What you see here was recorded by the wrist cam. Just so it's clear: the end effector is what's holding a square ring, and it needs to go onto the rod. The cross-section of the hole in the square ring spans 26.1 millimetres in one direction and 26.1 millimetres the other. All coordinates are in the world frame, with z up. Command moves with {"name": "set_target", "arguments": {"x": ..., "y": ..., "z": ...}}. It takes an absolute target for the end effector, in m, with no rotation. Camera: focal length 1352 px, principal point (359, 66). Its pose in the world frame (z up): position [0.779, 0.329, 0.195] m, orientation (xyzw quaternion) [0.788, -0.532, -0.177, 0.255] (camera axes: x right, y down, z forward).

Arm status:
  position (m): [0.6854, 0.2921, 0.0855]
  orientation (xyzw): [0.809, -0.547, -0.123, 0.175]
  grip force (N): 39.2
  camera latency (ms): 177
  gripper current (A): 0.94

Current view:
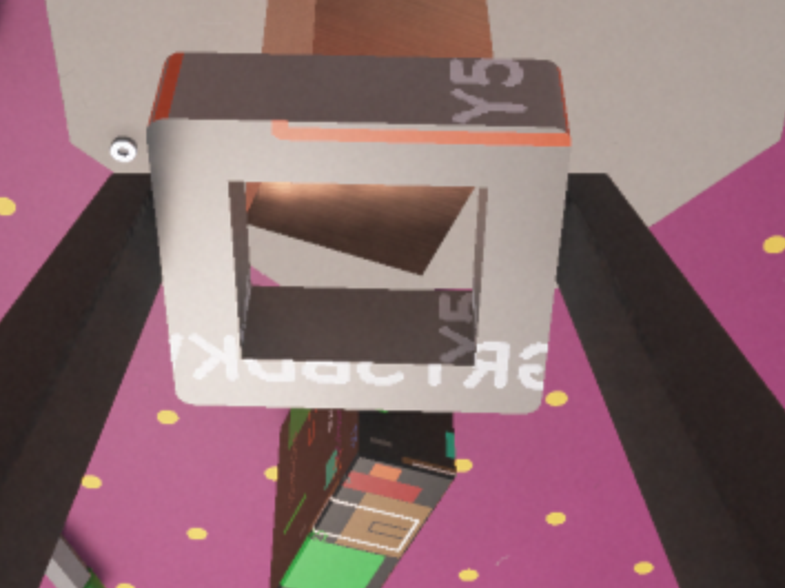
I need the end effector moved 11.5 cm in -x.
{"name": "set_target", "arguments": {"x": 0.5704, "y": 0.2921, "z": 0.0855}}

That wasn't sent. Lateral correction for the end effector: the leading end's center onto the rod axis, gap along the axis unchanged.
{"name": "set_target", "arguments": {"x": 0.6865, "y": 0.2916, "z": 0.0855}}
